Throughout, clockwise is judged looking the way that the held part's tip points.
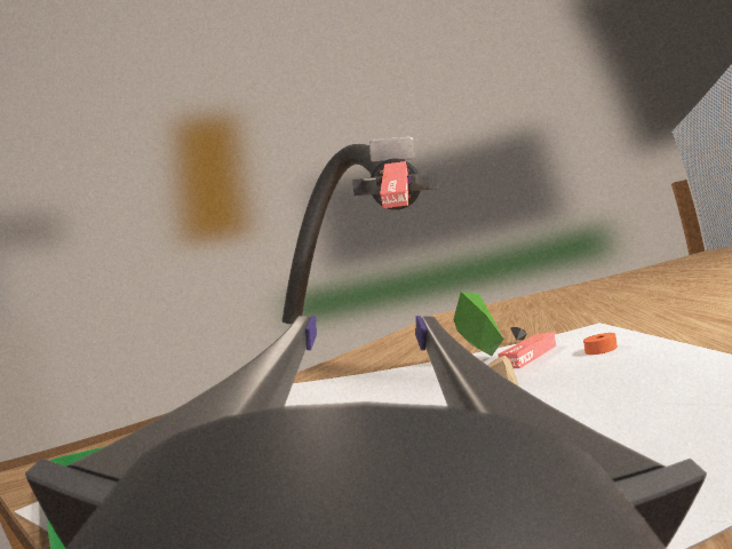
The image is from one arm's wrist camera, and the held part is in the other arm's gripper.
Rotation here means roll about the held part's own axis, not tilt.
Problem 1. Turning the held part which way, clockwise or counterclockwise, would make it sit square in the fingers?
Counterclockwise
